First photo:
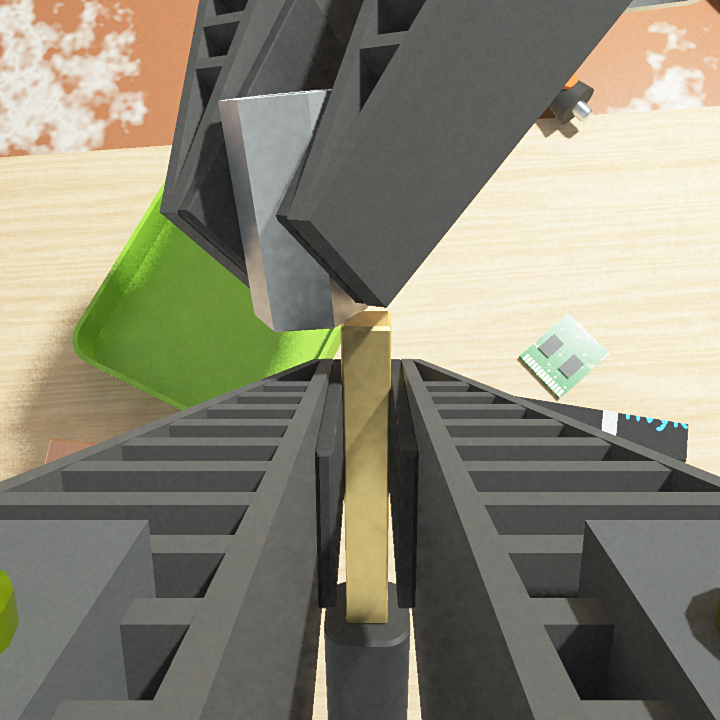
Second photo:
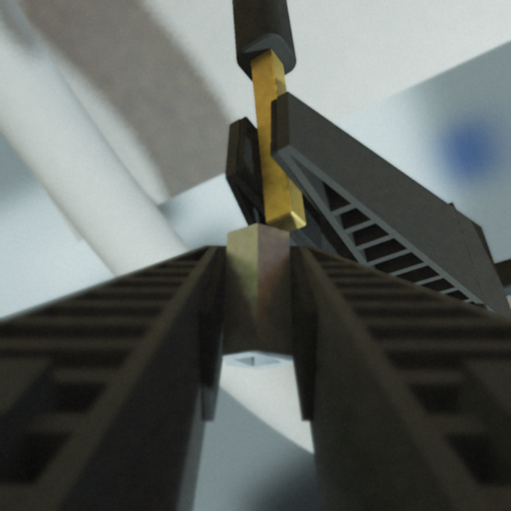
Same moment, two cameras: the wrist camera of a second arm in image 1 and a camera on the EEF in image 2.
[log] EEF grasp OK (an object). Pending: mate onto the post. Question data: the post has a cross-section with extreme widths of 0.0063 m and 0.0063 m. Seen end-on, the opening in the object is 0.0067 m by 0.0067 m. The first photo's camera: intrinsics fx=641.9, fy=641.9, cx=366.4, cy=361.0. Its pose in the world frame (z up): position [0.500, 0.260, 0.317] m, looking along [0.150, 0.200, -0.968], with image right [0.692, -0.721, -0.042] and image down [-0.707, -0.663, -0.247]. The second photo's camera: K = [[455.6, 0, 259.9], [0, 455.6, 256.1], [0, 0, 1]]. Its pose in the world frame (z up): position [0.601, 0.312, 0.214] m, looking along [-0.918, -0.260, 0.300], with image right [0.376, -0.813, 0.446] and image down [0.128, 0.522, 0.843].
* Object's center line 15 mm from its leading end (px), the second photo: (258,306)
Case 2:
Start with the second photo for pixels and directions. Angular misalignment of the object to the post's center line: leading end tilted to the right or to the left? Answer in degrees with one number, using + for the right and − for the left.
5
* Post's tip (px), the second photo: (286,225)
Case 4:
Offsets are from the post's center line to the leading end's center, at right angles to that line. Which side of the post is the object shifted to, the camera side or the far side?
The far side, 3.4 mm.
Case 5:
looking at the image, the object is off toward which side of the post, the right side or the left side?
the left side
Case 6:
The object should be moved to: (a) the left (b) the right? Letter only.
b
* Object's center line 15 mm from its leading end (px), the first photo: (295,193)
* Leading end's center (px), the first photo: (311,312)
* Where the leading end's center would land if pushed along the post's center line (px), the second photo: (258,236)
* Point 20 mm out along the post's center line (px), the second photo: (297,316)
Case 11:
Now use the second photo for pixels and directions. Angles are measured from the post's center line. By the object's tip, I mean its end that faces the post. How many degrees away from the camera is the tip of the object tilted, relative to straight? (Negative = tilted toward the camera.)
-2°
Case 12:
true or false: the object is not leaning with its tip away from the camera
true
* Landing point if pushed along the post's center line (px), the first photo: (311,318)
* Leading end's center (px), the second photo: (258,239)
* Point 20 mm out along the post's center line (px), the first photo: (365,155)
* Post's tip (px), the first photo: (366,318)
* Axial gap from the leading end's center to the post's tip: 0.8 mm
